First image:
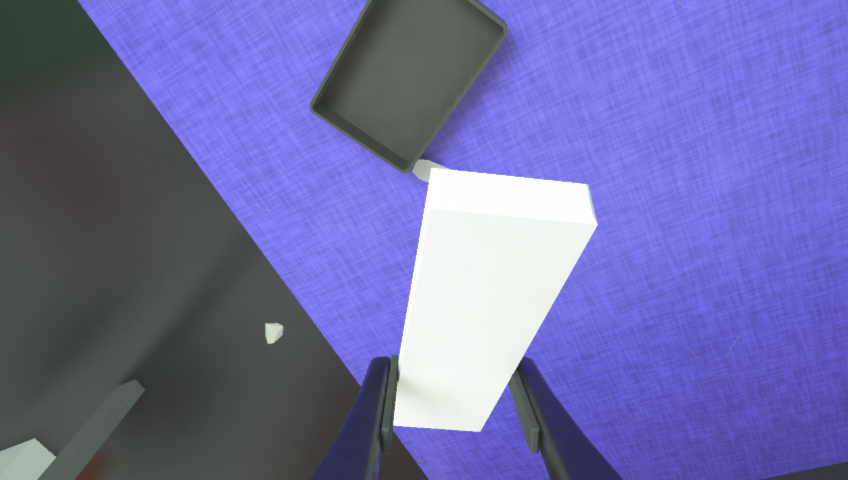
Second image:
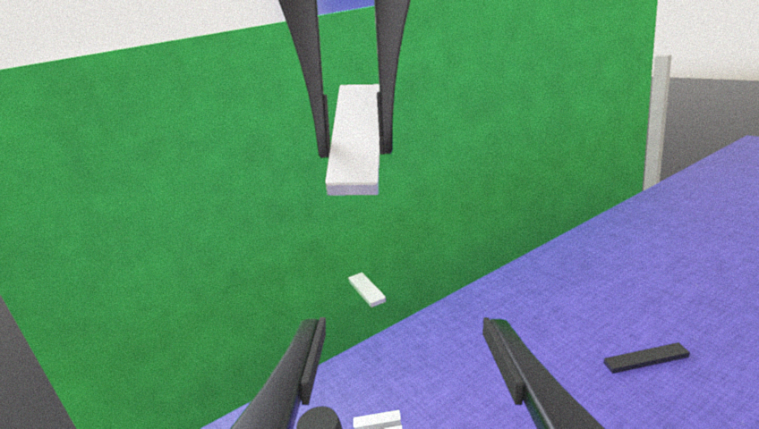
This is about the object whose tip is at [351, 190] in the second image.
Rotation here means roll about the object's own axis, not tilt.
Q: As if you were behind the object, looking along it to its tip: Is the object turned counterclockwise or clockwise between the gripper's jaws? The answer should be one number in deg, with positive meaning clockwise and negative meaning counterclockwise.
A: 1.7
